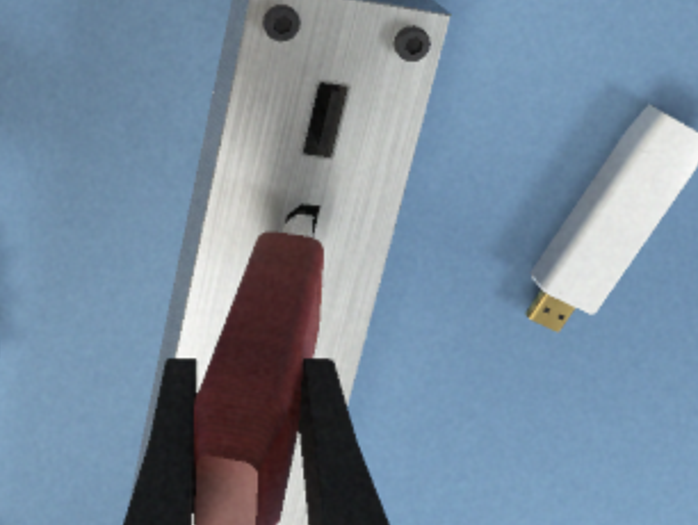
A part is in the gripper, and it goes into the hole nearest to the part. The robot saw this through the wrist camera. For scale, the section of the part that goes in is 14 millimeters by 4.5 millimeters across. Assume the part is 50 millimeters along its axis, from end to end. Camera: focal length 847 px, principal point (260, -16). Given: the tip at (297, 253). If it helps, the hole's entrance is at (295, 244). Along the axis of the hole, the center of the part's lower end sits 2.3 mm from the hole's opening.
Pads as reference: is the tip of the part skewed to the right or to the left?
Right
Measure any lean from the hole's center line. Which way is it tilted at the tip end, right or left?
right
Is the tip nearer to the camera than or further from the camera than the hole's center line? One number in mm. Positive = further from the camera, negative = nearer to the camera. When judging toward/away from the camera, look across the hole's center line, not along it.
0
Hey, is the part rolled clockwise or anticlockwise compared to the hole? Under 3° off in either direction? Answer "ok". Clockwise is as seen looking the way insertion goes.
Anticlockwise
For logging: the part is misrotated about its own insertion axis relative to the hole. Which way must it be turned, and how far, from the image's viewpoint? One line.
clockwise 9.4 degrees
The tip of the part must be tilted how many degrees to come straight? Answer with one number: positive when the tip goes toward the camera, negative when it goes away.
+7.2°
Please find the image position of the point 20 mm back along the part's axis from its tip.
(275, 328)
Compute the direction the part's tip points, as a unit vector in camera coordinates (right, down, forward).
[0.19, -0.22, 0.96]
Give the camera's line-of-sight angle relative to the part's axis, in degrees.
31.6
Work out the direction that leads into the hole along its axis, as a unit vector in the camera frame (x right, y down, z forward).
[-0.14, -0.25, 0.96]
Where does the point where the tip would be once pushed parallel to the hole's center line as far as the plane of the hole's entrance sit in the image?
(294, 245)
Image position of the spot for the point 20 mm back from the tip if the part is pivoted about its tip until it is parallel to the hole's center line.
(323, 332)
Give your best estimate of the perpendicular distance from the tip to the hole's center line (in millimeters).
0
